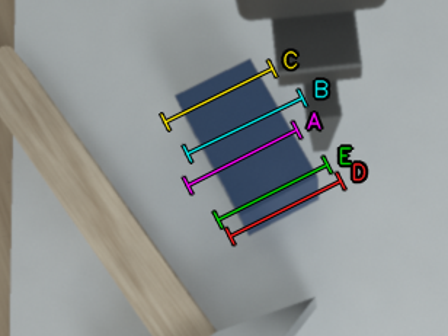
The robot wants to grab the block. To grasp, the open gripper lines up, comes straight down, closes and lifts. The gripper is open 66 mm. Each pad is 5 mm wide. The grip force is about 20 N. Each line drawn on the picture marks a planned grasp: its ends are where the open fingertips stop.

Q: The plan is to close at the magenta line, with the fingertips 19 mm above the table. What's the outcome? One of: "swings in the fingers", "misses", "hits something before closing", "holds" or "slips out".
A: holds
